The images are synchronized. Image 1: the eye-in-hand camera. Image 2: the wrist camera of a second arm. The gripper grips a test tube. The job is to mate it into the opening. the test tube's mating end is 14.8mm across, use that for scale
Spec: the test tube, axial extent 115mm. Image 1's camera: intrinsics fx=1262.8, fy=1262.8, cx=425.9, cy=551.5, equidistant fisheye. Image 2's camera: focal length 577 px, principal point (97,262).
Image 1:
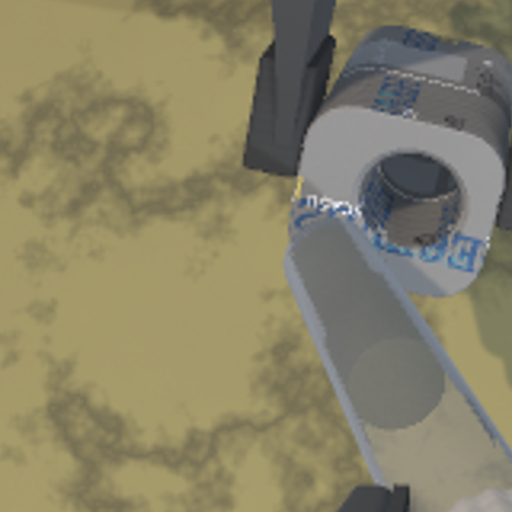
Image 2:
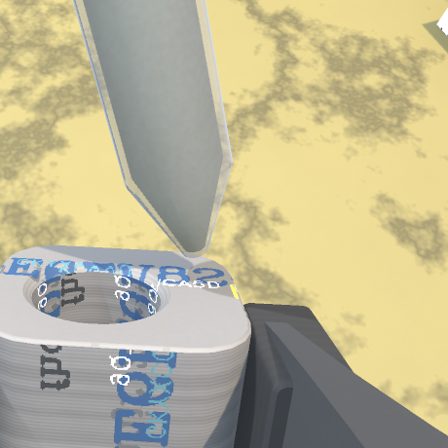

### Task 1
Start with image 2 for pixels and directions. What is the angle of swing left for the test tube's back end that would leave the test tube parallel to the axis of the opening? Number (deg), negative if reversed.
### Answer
-17
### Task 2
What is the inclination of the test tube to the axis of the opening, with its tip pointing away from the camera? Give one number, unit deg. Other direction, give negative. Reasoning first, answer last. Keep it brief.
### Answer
If it were straight, the test tube would be seen about 70° from end-on
It's seen about 58° from end-on
Its back end leans 70 - 58 = 12° toward the camera, so its tip points away from the camera
Answer: 12
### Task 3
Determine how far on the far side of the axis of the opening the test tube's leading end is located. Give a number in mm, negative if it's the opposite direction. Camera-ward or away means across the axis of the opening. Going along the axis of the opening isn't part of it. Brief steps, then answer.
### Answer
Image 2: tip at (195,250), opening at (96,289)
Image 1: tip at (316,237), opening at (409,203)
Let g be the gap along the axis, d the offset away from image 2's camera, and s the offset to the right in image 2
s ≈ 13.5 mm
In image 2 it looks 6.2 mm out along the axis: 0.91 g + 0.42 d - 0.04 s = 6.2
In image 1 it looks 9.9 mm out along the axis: 0.4 g + 0.92 d - 0.01 s = 9.9
Solving: g = 3.0 mm, d = 9.6 mm
Answer: 9.6
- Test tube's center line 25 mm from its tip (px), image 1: (342,284)
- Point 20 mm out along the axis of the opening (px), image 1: (395,252)
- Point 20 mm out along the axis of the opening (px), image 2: (102,141)
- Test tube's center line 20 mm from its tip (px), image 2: (166,123)
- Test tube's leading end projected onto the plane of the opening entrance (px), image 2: (193,269)
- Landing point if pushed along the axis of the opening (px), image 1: (319,230)
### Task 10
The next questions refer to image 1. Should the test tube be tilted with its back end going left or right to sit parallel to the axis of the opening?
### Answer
Left
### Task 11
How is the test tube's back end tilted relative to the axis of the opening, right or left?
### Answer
Right
